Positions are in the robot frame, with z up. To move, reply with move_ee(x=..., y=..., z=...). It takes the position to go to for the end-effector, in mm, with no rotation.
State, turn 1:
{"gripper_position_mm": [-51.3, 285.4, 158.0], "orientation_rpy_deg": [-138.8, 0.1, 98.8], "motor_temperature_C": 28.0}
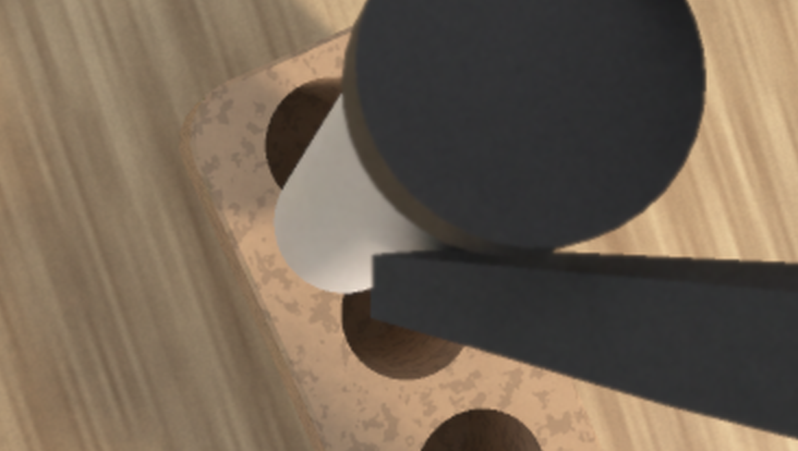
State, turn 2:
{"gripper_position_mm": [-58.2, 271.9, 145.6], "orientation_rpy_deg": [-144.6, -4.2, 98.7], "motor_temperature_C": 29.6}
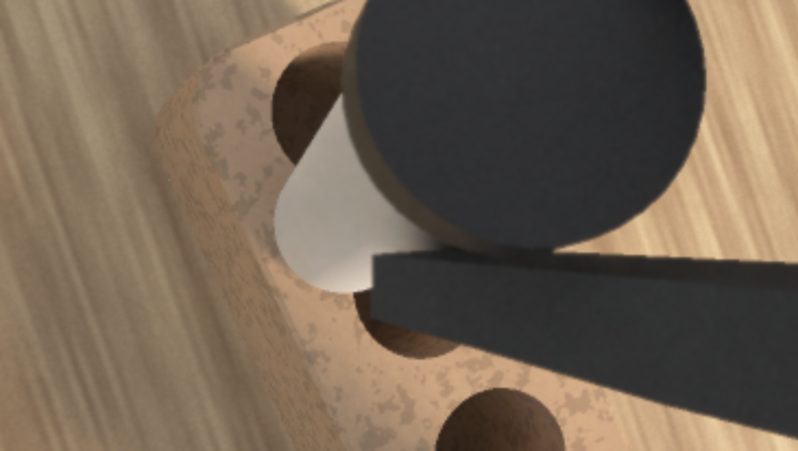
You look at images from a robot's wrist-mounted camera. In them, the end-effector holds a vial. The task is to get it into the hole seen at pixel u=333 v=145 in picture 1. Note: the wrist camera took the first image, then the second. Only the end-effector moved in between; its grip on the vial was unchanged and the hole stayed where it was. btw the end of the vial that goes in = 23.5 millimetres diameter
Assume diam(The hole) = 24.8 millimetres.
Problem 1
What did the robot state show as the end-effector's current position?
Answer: [-58.2, 271.9, 145.6]

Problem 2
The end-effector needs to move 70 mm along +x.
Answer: move_ee(x=11.8, y=271.9, z=145.6)

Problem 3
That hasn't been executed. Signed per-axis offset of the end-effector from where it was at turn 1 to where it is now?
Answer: [-6.9, -13.5, -12.4]
